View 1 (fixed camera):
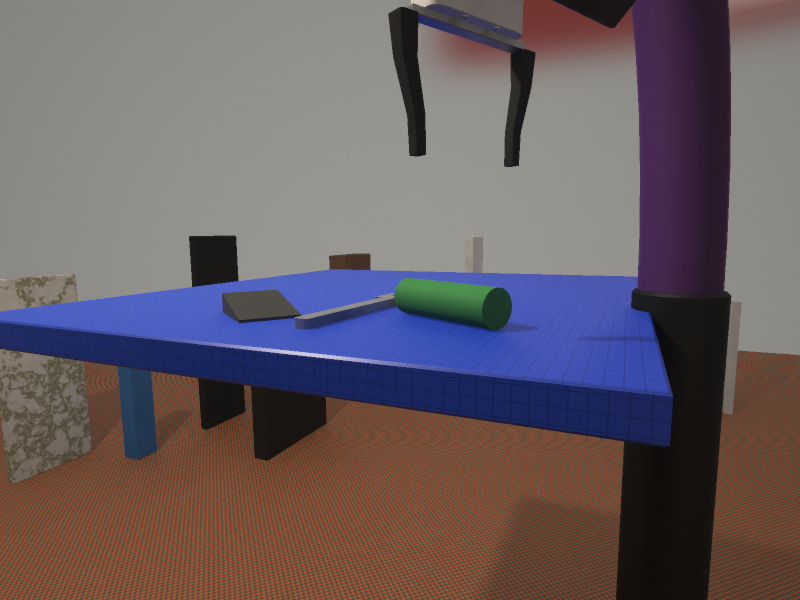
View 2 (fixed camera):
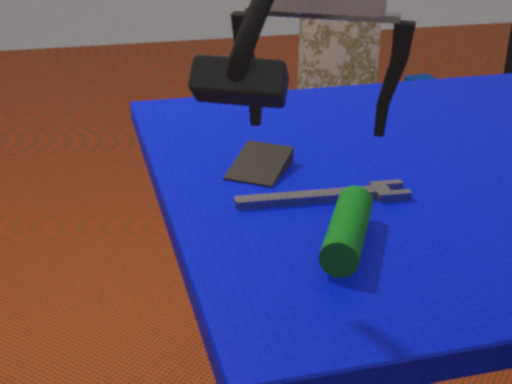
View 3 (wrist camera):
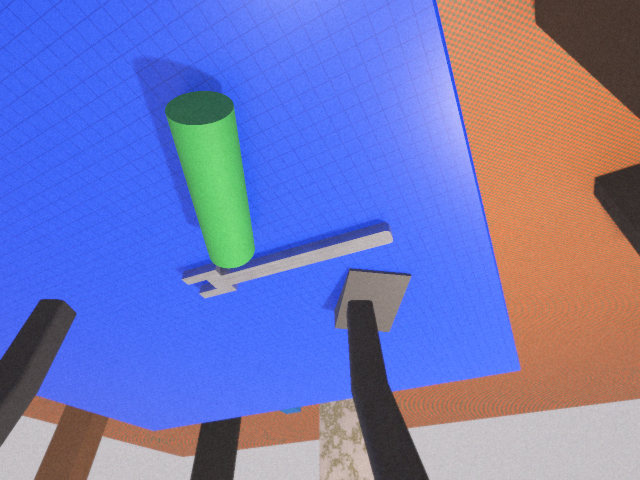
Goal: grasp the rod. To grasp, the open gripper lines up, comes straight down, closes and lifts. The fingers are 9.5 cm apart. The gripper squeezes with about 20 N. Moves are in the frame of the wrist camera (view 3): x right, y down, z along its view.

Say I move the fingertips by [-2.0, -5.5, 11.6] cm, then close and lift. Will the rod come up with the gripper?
Yes

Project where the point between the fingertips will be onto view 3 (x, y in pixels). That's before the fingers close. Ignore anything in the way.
[232, 193]

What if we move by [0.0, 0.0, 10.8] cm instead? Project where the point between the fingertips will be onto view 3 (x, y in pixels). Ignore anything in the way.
[260, 276]

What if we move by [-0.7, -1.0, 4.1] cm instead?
[221, 268]

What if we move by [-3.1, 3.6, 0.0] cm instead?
[119, 412]

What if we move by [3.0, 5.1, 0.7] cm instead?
[297, 443]

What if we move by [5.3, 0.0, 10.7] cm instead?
[343, 276]

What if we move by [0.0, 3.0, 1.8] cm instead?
[223, 373]

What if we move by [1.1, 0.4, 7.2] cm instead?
[269, 290]

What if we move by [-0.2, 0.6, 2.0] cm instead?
[219, 313]
